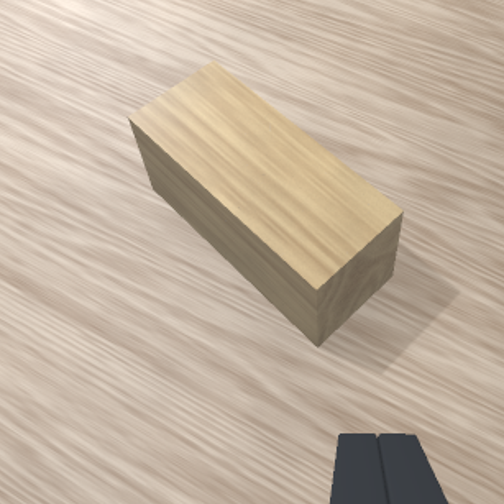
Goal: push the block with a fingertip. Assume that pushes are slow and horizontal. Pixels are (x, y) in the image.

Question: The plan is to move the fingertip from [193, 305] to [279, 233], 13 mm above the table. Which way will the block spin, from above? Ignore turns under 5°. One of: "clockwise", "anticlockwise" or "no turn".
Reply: anticlockwise
